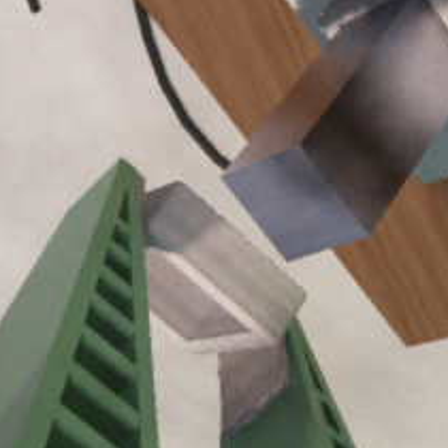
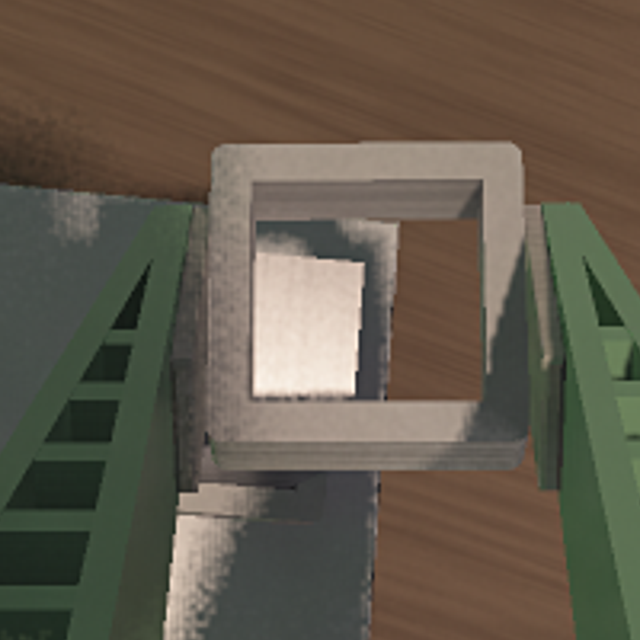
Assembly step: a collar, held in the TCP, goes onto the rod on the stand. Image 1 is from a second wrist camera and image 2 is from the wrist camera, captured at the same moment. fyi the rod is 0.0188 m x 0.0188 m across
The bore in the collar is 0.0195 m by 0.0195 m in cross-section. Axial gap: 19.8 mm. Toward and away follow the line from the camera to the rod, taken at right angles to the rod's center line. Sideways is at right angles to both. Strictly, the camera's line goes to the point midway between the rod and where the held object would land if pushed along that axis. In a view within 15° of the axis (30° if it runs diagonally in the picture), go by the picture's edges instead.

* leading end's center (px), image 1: (201, 250)
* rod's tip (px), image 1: (292, 206)
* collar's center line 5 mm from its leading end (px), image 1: (184, 276)
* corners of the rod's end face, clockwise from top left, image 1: (219, 177), (299, 143), (369, 236), (287, 262)
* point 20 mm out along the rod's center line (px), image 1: (233, 286)
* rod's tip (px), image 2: (258, 351)
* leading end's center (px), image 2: (367, 324)
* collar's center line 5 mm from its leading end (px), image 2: (367, 305)
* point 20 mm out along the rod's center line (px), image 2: (281, 324)
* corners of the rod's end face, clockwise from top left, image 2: (168, 244), (364, 262), (349, 458), (150, 441)
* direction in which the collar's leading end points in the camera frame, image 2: [0.03, 0.34, 0.94]
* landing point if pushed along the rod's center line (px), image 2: (336, 350)
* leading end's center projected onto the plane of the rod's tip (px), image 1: (262, 171)
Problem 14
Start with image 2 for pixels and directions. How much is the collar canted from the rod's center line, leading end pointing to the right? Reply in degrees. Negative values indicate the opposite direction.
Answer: 8
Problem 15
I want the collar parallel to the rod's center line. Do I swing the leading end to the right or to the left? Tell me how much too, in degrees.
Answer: 8 degrees left
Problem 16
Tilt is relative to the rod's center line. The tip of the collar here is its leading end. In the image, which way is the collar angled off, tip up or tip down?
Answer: Tip down
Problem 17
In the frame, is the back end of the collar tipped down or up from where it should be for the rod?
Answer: up
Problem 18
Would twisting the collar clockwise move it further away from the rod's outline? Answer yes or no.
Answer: No
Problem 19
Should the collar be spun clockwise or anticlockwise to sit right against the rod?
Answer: clockwise
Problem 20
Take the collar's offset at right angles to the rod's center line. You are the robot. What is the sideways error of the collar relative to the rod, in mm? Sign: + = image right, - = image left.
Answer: +7.5 mm
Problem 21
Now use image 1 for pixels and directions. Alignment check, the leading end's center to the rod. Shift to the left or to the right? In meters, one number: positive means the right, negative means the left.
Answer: 0.0071
